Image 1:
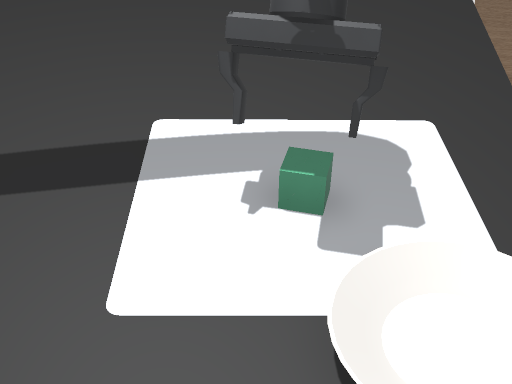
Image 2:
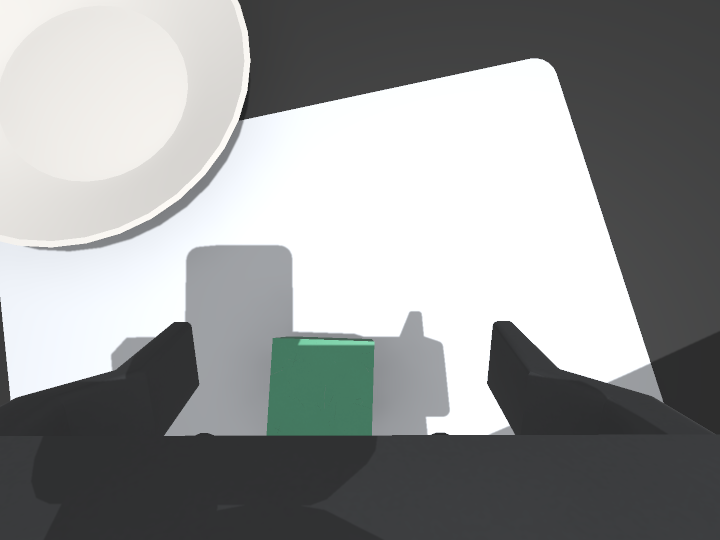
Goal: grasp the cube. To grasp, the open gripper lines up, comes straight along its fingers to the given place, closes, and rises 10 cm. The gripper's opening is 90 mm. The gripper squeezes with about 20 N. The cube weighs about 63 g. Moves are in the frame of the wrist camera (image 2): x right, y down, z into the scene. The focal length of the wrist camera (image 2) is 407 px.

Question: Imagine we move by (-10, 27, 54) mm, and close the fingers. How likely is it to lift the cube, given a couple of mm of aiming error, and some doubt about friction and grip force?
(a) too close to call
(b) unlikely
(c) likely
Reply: c

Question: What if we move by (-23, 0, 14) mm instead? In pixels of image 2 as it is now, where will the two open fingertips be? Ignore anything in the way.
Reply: (145, 346) and (408, 346)

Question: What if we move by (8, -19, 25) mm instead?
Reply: (244, 289) and (489, 288)
